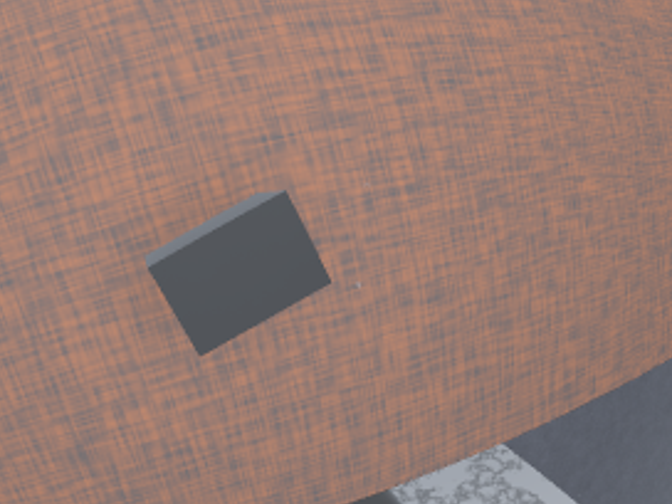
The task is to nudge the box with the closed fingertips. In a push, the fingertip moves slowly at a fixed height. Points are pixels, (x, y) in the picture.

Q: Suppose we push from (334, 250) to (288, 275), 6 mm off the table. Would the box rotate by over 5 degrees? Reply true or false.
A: true
